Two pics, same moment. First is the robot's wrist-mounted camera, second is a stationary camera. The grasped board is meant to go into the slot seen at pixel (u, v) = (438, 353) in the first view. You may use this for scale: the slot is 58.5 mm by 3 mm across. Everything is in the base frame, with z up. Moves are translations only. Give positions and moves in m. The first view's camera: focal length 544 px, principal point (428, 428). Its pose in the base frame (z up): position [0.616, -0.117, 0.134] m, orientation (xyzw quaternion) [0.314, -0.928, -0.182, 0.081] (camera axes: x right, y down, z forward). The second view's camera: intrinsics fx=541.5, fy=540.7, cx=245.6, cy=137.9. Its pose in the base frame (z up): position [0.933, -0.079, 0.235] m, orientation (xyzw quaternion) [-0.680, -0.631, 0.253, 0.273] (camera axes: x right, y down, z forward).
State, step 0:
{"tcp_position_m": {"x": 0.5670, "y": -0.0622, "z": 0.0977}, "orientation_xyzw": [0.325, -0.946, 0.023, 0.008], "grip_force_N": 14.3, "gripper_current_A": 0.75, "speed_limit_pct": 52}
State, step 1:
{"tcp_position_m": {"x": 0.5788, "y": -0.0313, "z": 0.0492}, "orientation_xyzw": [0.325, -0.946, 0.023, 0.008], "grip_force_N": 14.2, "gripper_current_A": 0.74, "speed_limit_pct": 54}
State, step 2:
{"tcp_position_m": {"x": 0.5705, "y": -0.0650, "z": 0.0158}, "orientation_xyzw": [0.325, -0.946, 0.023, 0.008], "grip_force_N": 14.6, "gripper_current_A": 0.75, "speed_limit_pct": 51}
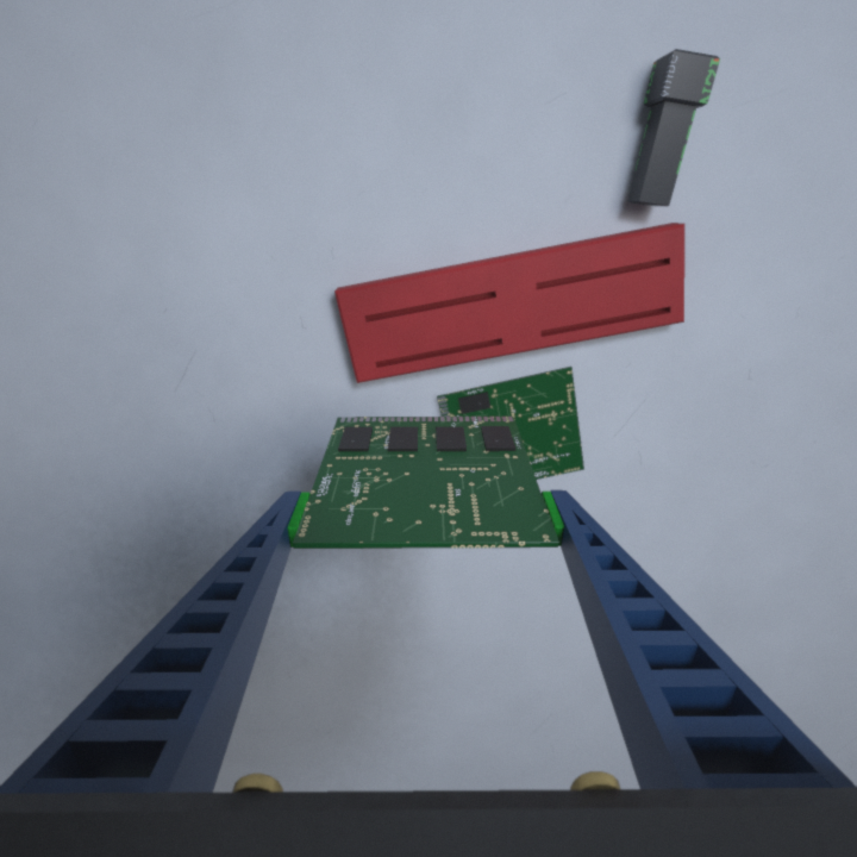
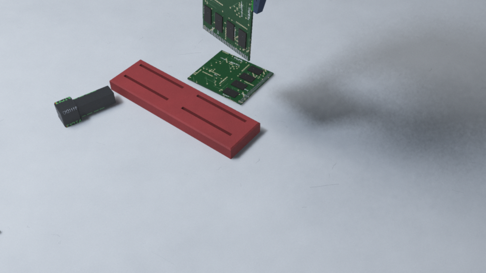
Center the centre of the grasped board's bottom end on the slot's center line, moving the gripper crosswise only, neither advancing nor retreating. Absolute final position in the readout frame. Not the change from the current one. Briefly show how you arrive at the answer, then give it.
Now at {"x": 0.5705, "y": -0.0650, "z": 0.0158}
Move by {"x": -0.0057, "y": -0.0062, "z": 0.0000}
x: 0.5705 - 0.0057 = 0.5648
y: -0.0650 - 0.0062 = -0.0712
z: 0.0158 + 0.0000 = 0.0158
Final answer: {"x": 0.5648, "y": -0.0712, "z": 0.0158}
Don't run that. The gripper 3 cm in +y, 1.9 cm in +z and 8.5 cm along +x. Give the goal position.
{"x": 0.6555, "y": -0.0350, "z": 0.0348}
